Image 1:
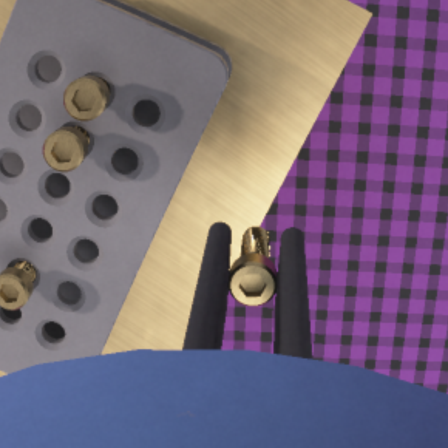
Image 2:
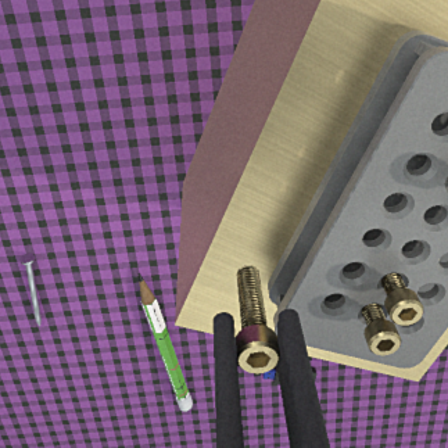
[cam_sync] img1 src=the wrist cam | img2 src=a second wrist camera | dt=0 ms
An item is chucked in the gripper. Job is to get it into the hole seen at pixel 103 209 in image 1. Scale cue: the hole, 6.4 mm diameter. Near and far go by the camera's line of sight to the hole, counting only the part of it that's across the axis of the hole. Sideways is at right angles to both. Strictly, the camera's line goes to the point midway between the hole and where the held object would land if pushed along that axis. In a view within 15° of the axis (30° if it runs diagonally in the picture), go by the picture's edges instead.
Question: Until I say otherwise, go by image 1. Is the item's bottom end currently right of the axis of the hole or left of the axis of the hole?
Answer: right
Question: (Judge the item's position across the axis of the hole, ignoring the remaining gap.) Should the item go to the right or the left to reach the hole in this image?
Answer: The left
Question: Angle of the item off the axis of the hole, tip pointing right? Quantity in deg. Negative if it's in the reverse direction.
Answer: 0
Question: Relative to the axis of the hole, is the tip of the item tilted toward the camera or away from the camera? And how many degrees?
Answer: toward, 1°
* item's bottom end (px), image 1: (255, 238)
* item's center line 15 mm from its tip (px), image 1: (254, 265)
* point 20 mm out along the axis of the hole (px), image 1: (83, 239)
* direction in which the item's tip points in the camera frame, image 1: [0.02, -0.44, 0.90]
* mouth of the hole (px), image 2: (375, 241)
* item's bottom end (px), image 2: (248, 273)
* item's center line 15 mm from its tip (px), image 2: (253, 321)
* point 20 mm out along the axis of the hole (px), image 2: (402, 297)
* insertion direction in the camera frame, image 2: [-0.03, -0.43, 0.90]
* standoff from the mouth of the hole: 10.5 mm
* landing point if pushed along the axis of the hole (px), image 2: (244, 245)
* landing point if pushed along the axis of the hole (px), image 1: (257, 222)
